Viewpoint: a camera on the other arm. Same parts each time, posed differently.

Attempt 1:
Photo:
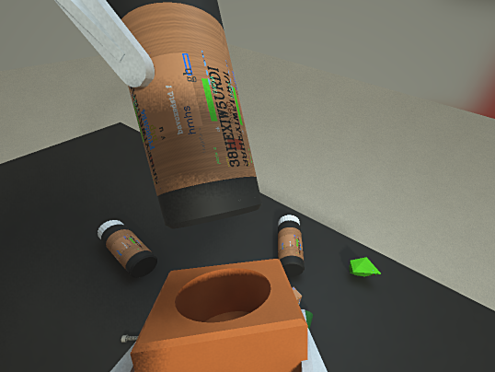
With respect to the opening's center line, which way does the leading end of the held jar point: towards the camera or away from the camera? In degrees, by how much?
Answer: 14 deg towards

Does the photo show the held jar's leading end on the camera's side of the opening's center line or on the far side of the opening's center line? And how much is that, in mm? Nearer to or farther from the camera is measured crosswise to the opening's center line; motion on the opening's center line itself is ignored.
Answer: 1 mm to the far side

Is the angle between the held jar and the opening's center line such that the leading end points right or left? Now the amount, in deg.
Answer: 7 deg right

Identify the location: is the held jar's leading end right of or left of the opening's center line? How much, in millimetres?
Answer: 0 mm
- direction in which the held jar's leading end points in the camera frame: [0.21, 0.97, 0.10]

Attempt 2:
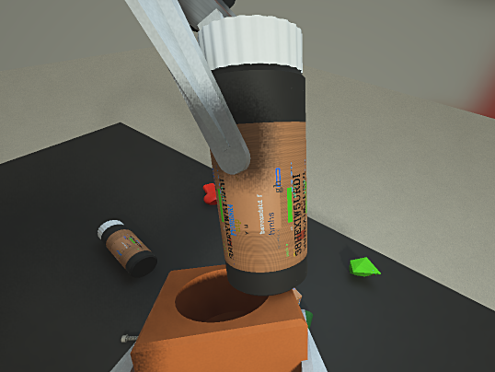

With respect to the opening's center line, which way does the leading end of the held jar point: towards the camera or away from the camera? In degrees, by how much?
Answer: 2 deg away

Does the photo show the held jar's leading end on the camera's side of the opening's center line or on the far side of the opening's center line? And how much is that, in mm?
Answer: 9 mm to the far side

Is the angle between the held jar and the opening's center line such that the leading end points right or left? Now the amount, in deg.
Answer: 1 deg right

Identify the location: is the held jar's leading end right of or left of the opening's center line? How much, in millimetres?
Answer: 20 mm right
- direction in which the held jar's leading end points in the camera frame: [0.05, 0.94, 0.33]

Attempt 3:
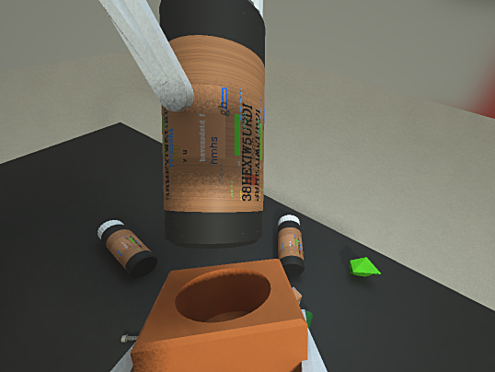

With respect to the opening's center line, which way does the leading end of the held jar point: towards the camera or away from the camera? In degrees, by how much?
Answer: 11 deg towards

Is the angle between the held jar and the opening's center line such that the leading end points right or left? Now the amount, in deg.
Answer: 6 deg left

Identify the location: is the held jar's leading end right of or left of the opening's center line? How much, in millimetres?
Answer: 1 mm left
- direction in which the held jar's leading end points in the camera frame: [-0.02, 1.00, 0.09]

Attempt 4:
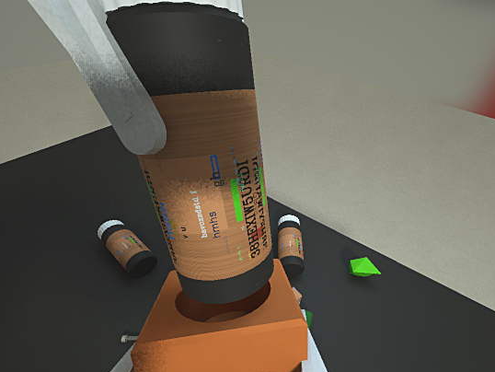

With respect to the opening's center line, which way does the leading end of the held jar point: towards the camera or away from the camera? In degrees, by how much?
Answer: 9 deg away

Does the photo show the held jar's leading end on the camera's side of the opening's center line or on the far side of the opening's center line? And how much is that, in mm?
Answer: 2 mm to the camera's side

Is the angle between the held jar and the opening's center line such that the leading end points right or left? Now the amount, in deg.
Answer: 5 deg right

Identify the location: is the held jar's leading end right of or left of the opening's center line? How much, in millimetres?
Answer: 3 mm right
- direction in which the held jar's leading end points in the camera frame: [0.08, 0.89, 0.45]

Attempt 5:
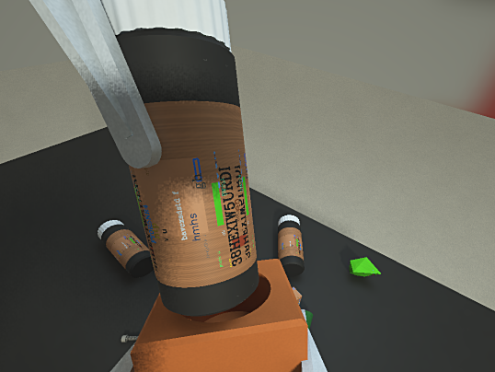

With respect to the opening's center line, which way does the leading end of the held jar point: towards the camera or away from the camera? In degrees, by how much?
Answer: 1 deg towards

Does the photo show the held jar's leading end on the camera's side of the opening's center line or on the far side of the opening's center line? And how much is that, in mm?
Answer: 5 mm to the camera's side

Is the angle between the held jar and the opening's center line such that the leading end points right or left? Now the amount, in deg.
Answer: 2 deg right

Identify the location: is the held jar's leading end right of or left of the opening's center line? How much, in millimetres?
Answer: 5 mm left
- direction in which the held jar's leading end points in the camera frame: [0.08, 0.96, 0.29]
